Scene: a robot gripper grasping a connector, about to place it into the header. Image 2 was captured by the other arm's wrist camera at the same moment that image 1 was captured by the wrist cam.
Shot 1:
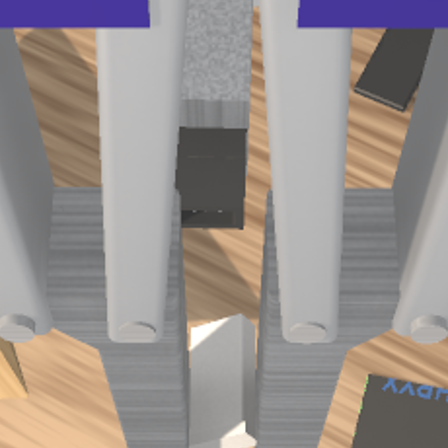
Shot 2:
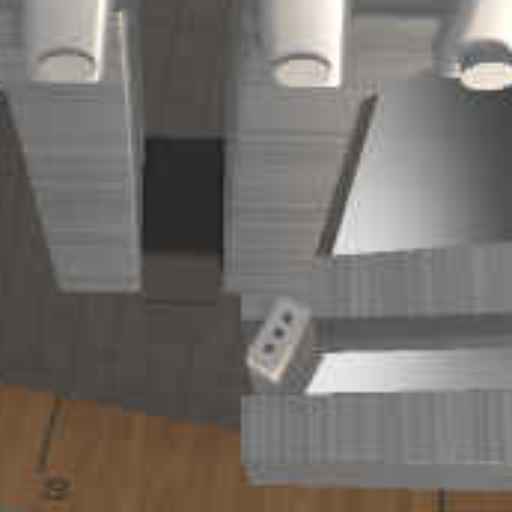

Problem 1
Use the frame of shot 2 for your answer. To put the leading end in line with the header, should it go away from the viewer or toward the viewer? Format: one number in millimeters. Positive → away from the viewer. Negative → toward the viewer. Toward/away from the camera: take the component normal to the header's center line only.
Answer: -5.0
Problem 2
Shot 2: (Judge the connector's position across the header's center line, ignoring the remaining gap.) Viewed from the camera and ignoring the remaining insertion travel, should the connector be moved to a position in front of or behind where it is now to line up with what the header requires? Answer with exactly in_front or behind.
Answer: in_front
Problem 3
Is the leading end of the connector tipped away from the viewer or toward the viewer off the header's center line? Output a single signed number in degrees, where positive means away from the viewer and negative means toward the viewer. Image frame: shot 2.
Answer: -2
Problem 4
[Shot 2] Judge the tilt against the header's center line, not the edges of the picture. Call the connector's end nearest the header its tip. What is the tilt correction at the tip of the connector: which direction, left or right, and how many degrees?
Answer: Right, 8°
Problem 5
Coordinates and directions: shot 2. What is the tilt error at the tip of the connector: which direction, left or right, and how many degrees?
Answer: Left, 8°
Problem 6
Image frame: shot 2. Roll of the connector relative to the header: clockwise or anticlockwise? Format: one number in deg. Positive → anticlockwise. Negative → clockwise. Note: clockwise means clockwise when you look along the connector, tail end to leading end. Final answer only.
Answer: 31
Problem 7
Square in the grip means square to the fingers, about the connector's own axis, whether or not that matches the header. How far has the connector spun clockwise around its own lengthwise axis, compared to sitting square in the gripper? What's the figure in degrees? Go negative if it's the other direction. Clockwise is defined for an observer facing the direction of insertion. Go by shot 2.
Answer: -31
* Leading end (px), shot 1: x=222, y=326
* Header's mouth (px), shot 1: x=206, y=217
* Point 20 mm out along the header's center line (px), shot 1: x=203, y=314
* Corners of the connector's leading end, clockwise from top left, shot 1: x=189, y=327, x=241, y=311, x=255, y=324, x=204, y=339
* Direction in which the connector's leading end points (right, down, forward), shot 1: [0.01, -0.92, 0.39]
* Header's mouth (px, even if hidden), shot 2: x=181, y=279
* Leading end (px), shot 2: x=278, y=333
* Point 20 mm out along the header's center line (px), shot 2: x=180, y=337
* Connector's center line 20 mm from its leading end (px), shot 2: x=288, y=377
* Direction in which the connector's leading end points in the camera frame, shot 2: [-0.13, -0.33, -0.93]
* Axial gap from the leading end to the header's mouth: 27.8 mm
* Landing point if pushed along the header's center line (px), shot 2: x=292, y=251
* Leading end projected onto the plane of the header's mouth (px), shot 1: x=227, y=182
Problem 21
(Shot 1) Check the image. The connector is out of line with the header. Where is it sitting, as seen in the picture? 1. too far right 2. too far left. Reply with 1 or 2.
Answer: 1
